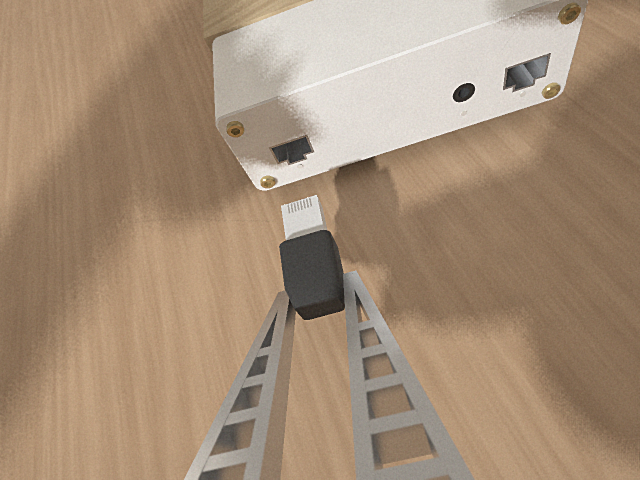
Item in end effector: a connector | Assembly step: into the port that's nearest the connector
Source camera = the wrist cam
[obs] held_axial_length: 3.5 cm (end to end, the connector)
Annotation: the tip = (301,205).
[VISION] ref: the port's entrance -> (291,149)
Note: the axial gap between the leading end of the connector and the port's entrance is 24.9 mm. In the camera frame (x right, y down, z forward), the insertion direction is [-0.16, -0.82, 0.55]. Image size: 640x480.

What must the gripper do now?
It's lined up and straight, so push it straight in.
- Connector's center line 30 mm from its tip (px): (317,291)
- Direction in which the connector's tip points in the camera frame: [-0.16, -0.82, 0.55]
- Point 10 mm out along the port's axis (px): (295,171)
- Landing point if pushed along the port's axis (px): (291,149)
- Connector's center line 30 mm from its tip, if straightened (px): (317,291)
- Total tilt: 0 degrees
